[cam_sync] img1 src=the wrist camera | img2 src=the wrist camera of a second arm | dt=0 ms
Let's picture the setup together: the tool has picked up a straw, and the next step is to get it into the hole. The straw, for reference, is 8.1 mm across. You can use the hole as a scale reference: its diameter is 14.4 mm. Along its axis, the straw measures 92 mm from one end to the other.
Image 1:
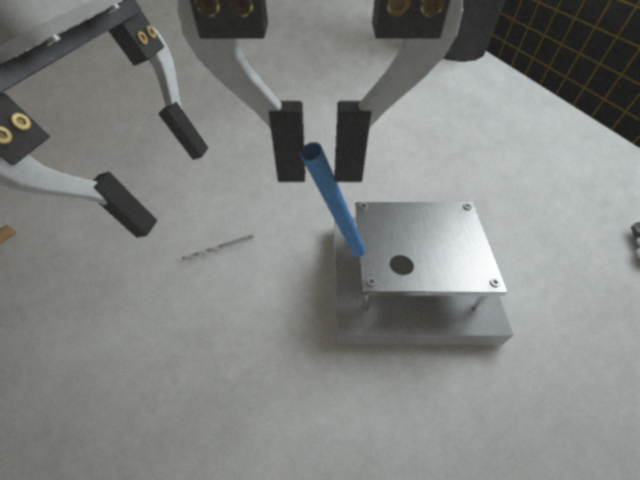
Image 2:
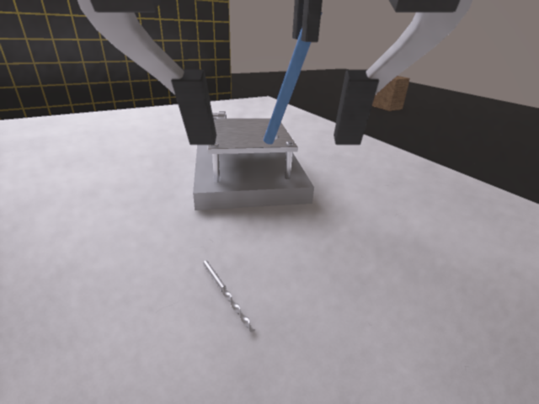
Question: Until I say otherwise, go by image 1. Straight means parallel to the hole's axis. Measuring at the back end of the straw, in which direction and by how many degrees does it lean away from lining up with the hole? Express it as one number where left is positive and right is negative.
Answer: +12°
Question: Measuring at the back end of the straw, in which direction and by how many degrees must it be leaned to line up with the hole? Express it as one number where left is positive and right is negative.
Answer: -12°
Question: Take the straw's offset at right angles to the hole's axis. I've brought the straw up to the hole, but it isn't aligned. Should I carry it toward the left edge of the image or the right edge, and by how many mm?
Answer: The right edge, 25.9 mm
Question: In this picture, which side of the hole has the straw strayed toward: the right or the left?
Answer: It has strayed toward the left.
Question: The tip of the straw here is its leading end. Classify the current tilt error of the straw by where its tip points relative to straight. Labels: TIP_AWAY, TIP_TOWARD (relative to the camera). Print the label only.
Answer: TIP_AWAY
